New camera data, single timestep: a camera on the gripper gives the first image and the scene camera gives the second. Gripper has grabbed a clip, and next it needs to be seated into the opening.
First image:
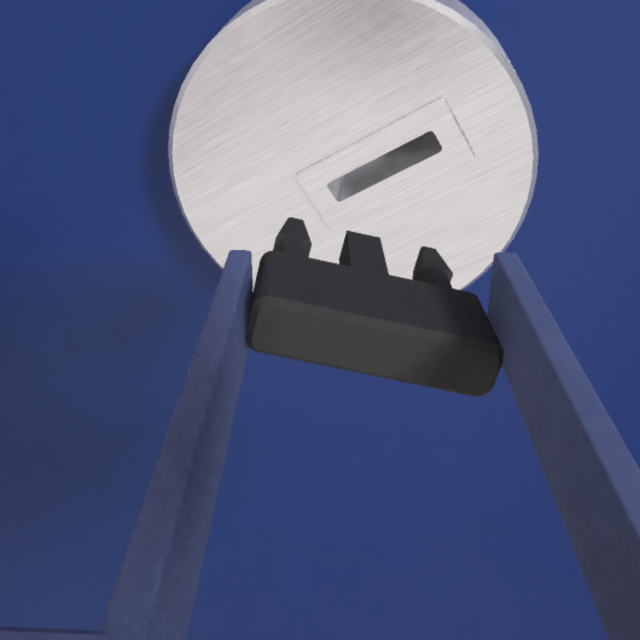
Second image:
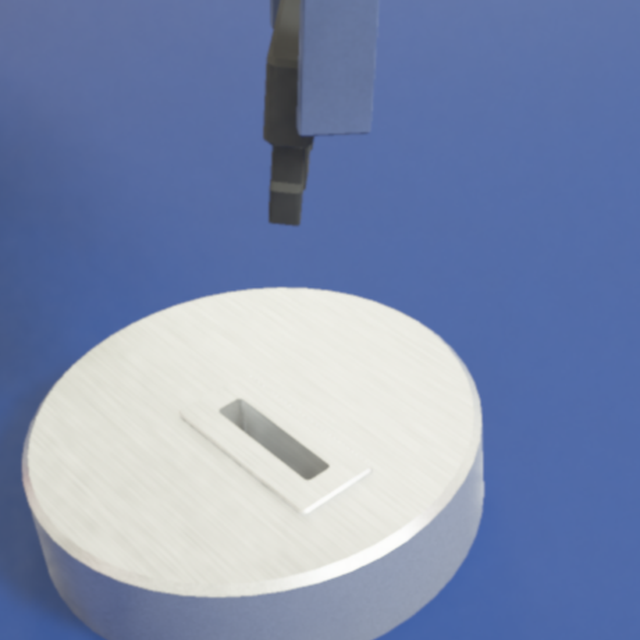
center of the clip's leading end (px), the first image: (359, 247)
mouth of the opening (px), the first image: (383, 167)
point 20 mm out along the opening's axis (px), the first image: (382, 201)
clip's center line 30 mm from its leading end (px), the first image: (372, 328)
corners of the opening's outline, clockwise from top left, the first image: (325, 184), (432, 129), (443, 150), (337, 203)
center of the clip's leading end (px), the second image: (291, 181)
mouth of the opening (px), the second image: (272, 437)
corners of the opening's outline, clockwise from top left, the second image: (216, 410), (240, 396), (332, 466), (307, 482)
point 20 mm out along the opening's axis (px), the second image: (262, 365)
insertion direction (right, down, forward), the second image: [0.06, 0.82, 0.57]
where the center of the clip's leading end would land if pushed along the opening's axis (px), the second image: (318, 416)
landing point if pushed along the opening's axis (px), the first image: (368, 129)
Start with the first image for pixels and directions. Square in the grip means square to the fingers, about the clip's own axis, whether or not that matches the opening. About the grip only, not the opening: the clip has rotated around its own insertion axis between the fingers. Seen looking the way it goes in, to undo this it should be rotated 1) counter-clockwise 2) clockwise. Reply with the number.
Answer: 1
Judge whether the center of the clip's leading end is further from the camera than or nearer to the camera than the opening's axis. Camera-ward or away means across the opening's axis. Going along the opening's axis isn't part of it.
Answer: nearer
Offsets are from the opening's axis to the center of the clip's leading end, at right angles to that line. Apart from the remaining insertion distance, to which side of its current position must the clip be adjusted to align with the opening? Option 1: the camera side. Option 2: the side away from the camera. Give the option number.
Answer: 2
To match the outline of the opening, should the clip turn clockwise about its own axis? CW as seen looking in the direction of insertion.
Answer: no
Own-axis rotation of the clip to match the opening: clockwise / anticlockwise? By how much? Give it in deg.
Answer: anticlockwise, 44 degrees
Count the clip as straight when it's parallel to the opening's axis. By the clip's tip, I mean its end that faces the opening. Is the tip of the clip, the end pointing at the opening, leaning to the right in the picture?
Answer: No
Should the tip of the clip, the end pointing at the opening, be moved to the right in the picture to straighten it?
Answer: Yes
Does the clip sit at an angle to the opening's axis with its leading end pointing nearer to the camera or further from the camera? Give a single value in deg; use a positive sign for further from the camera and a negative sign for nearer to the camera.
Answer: 8
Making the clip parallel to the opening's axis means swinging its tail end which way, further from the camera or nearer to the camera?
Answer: further
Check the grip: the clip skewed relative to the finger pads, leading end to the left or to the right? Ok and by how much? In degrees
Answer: left, 2 degrees
